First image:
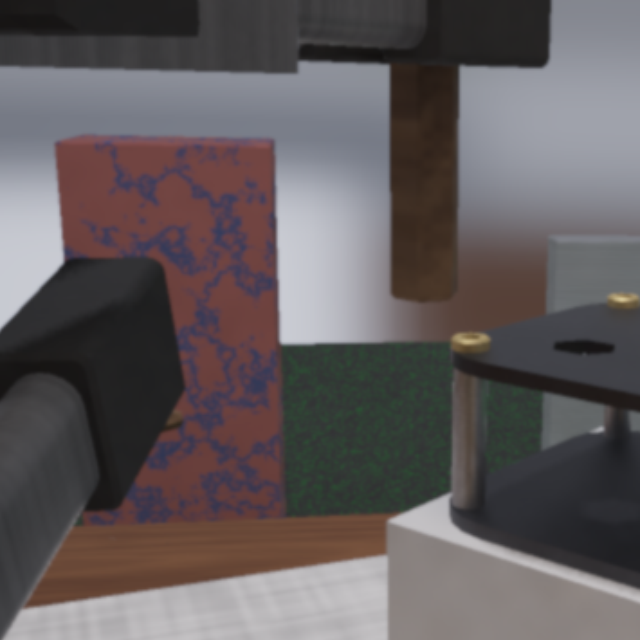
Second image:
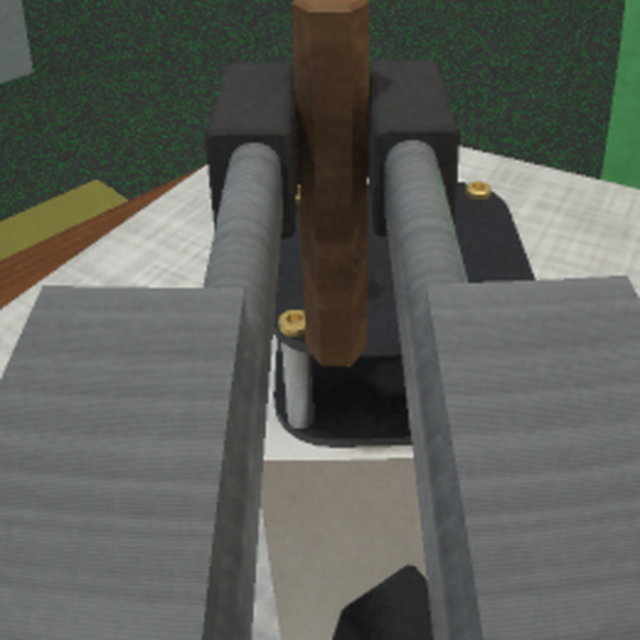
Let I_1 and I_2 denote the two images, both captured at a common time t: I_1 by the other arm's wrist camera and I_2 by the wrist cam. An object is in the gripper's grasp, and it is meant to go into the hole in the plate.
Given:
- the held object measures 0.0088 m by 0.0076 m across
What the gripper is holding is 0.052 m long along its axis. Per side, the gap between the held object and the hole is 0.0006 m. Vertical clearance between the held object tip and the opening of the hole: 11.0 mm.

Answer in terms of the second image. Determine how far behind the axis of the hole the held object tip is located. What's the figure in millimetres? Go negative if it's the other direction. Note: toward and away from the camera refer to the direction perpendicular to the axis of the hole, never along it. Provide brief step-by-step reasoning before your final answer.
The second image: leading end at (336, 349), hole at (361, 284)
The first image: leading end at (424, 297), hole at (584, 347)
Let g be the gap along the axis, d the offset away from the second image's camera, and s the offset to the right in the second image
s ≈ -4.1 mm
In the second image it looks -9.7 mm out along the axis: 0.79 g + 0.61 d + 0.01 s = -9.7
In the first image it looks 5.5 mm out along the axis: 0.97 g + 0.19 d - 0.13 s = 5.5
Solving: g = 11.0 mm, d = -30.1 mm
Final answer: -30.1

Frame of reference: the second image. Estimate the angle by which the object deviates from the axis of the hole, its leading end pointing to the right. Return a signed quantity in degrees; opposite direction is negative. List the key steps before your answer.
Leading end at (336, 349)
50 mm back along its center line: (330, 17)
If it were straight, that would be at (330, 17)
The difference has a component of 0.4 px to the right
At about 8.76 px/mm, that's 0.4 / 8.76 = 0.0 mm
Its tail end leans asin(0.0 / 50) = 0° that way
Final answer: 0
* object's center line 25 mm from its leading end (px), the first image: (424, 90)
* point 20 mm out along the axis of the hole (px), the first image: (589, 210)
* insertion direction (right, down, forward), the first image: [-0.03, 0.97, 0.25]
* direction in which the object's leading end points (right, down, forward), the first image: [-0.03, 0.97, 0.25]
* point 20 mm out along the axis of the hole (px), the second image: (361, 191)
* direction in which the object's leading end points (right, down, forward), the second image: [0.01, 0.89, 0.46]
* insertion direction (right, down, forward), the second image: [0.01, 0.89, 0.46]
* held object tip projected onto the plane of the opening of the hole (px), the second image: (337, 401)
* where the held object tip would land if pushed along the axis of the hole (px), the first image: (424, 381)

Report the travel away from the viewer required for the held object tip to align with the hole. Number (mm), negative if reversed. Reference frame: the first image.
21.5

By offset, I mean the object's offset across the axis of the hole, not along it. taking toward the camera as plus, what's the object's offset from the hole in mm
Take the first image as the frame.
+21.5 mm
